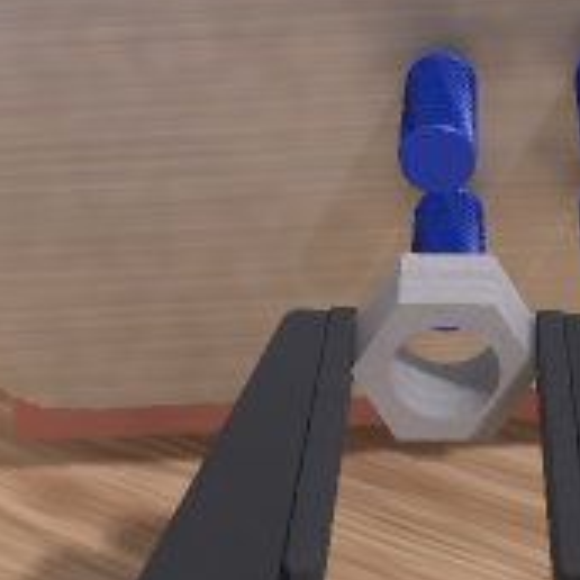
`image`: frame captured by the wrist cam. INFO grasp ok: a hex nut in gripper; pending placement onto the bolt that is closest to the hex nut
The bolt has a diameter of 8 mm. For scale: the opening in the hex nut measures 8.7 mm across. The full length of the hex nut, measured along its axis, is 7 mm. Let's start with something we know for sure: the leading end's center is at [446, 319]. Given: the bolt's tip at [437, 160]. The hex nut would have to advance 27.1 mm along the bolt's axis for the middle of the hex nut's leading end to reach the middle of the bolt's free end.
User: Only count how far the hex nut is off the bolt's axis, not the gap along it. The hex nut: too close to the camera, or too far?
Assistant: Too close
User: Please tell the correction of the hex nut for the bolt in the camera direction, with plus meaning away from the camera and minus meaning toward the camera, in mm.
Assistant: +1.5 mm
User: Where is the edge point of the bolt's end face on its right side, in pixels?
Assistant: [476, 161]
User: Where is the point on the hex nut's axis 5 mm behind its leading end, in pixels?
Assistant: [445, 358]
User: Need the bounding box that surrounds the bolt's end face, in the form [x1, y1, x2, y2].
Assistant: [398, 126, 476, 194]
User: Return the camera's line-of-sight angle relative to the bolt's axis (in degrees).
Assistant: 31°
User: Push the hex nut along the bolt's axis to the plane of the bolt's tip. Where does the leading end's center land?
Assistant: [451, 147]
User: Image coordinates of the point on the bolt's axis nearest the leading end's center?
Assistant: [429, 334]
